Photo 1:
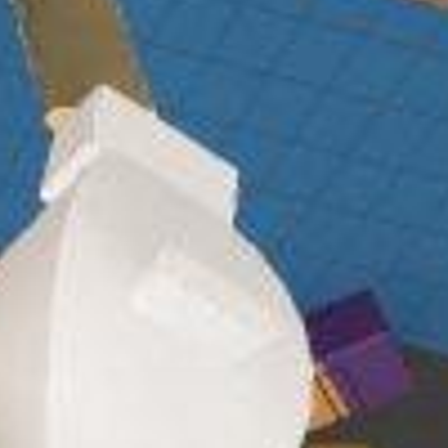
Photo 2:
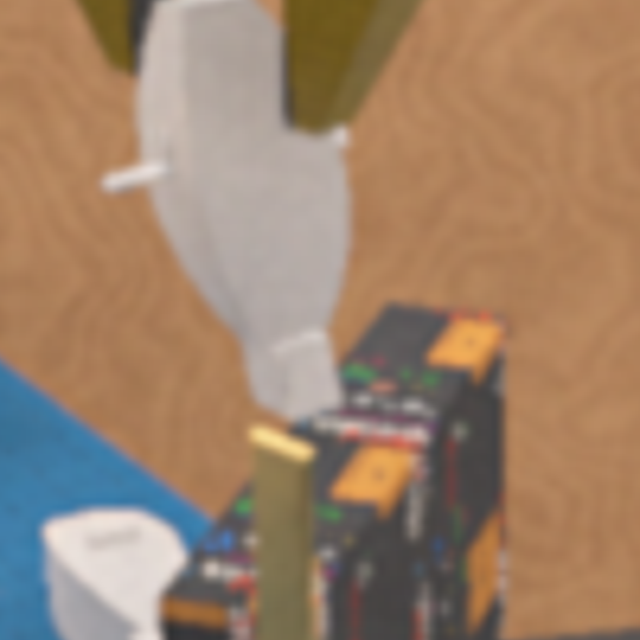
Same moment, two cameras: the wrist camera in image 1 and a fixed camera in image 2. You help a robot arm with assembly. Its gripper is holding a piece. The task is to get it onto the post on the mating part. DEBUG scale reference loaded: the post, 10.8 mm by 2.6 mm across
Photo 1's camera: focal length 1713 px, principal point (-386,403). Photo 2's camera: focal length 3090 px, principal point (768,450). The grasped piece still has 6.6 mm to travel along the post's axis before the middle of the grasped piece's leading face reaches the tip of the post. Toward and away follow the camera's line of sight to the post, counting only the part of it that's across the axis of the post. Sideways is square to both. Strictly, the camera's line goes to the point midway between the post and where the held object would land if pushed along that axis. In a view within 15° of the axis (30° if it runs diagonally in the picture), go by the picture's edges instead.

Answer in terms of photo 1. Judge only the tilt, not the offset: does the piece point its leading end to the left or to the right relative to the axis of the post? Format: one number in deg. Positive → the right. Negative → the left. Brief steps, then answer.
Leading end at (145,152)
30 mm back along its center line: (111,353)
If it were straight, that would be at (221,373)
The difference has a component of 97.6 px to the left
At about 12.84 px/mm, that's 97.6 / 12.84 = 7.6 mm
Its back end leans asin(7.6 / 30) = 15° that way, so its leading end points to the right
Final answer: 15

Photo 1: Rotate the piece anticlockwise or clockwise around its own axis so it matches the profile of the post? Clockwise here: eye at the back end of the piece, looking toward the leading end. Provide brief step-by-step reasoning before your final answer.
Across its leading end, its midline runs from (76,108) to (213,196)
Matched to the post, that would run from (61,136) to (231,169)
So it's rolled about 25° clockwise
Final answer: Anticlockwise

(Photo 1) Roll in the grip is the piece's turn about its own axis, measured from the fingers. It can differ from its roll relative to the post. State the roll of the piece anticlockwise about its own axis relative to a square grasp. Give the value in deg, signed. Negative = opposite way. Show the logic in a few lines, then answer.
Across its leading end, its midline runs from (76,108) to (213,196)
Square in the fingers, that would run from (61,136) to (231,168)
So it's rolled about 26° clockwise
Final answer: -26

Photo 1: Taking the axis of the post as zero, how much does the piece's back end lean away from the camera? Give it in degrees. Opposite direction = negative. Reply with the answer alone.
-9
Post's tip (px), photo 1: (101,118)
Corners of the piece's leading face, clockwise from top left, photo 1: (101,80), (240,170), (187,221), (52,134)
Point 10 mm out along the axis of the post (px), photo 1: (121,182)
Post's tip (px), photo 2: (281,443)
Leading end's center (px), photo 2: (299,404)
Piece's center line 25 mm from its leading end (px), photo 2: (257,231)
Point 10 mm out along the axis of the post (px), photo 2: (279,379)
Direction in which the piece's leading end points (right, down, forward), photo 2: [0.18, 0.94, 0.29]
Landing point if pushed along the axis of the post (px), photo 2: (300,446)
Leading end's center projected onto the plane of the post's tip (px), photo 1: (131,111)

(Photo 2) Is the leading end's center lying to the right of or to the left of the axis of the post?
Right

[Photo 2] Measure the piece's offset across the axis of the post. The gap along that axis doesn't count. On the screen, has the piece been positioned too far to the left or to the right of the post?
It has been positioned too far to the right.
